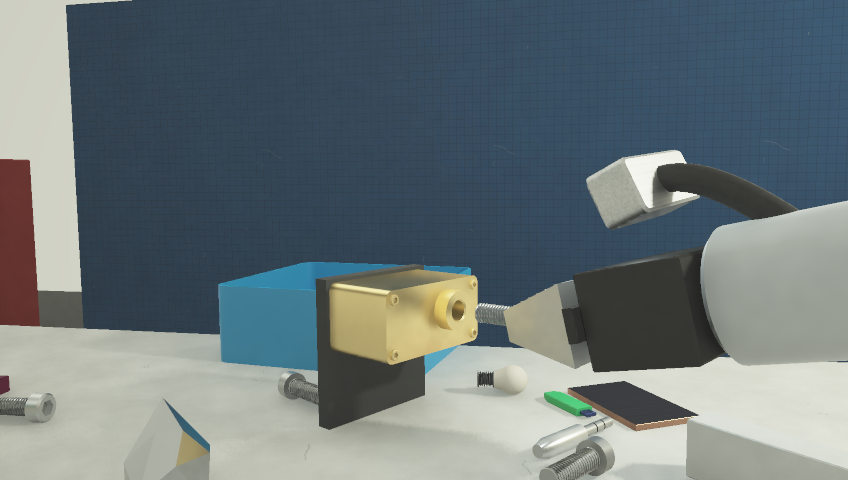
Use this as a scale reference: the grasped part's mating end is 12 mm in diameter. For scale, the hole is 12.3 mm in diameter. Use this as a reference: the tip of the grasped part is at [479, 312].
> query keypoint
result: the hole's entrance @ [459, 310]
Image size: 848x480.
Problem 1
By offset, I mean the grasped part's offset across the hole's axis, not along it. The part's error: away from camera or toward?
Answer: Away from the camera.
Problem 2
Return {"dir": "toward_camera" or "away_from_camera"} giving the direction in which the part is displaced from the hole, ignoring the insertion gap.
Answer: {"dir": "away_from_camera"}
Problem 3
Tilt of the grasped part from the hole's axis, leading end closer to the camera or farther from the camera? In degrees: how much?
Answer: Closer, 3°
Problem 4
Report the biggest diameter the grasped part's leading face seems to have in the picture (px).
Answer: 19 px
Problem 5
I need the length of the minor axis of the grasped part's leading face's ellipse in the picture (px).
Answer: 10 px
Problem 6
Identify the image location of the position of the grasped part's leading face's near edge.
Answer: [474, 311]
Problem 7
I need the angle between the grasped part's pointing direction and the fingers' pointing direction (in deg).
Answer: 16°
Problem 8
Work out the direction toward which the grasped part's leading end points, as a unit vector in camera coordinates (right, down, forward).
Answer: [-0.79, -0.05, 0.61]
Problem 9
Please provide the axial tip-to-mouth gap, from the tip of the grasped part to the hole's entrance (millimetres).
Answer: 12.3 mm
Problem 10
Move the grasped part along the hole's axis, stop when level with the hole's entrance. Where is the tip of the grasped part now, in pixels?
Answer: [463, 310]
